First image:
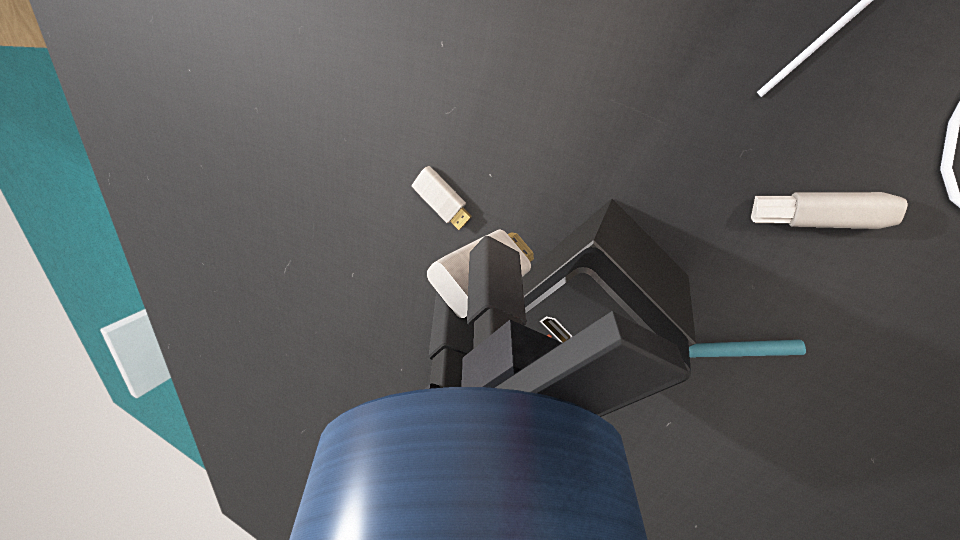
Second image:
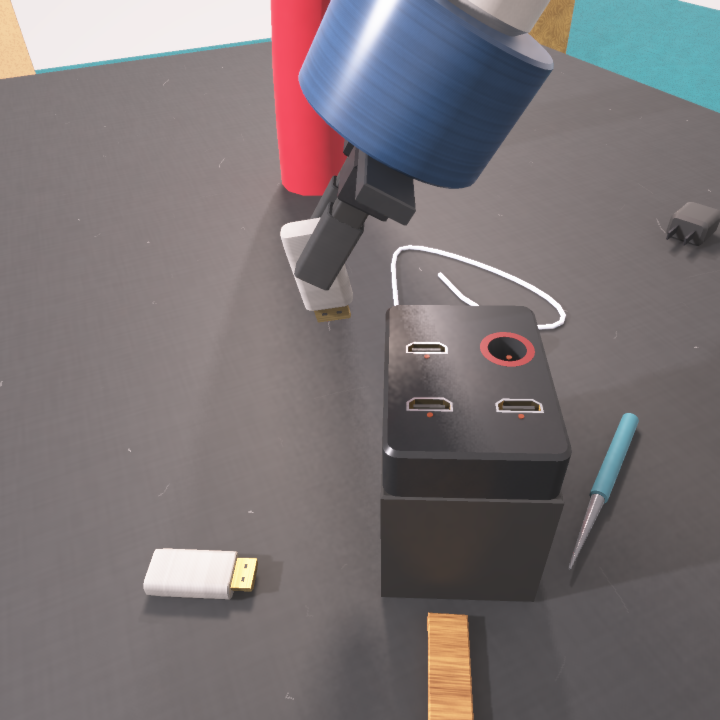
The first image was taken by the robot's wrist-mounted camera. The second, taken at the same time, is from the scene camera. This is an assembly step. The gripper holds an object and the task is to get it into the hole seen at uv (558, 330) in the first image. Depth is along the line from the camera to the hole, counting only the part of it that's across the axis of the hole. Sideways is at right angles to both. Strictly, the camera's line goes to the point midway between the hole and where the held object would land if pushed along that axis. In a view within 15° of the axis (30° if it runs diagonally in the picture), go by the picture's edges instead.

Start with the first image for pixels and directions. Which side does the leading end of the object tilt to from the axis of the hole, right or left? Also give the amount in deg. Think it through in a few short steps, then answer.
Leading end at (522, 245)
30 mm back along its center line: (478, 272)
If it were straight, that would be at (493, 279)
The difference has a component of 17.4 px left
At about 2.92 px/mm, that's 17.4 / 2.92 = 6.0 mm
Its back end leans asin(6.0 / 30) = 12° that way, so its leading end points right
So: Right, 12°
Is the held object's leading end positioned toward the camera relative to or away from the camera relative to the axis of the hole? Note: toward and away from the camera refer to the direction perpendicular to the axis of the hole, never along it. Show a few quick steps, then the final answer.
The first image: leading end at (522, 245), hole at (558, 330)
The second image: leading end at (334, 317), hole at (426, 347)
Let g be the gap along the axis, d the offset away from the first image's camera, and s the offset to the right in the first image
s ≈ -30.4 mm
In the first image it looks -25.2 mm out along the axis: 0.61 g + 0.79 d + 0.12 s = -25.2
In the second image it looks 10.8 mm out along the axis: 0.77 g - 0.59 d + 0.24 s = 10.8
Solving: g = 1.6 mm, d = -28.5 mm
So: Toward
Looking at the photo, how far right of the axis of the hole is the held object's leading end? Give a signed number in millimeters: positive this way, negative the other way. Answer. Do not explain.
-30.4
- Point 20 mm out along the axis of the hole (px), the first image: (545, 359)
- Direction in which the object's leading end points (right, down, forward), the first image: [0.58, -0.35, 0.73]
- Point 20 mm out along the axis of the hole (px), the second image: (428, 306)
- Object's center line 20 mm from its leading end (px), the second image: (322, 280)
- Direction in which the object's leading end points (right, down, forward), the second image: [0.20, 0.68, 0.71]
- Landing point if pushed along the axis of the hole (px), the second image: (334, 320)
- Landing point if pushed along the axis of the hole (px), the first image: (523, 244)
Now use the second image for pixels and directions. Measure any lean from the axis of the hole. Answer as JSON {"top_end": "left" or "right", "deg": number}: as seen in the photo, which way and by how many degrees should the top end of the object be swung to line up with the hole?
{"top_end": "right", "deg": 10}
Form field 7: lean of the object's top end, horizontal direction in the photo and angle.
Left, 10°
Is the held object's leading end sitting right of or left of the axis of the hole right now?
Left
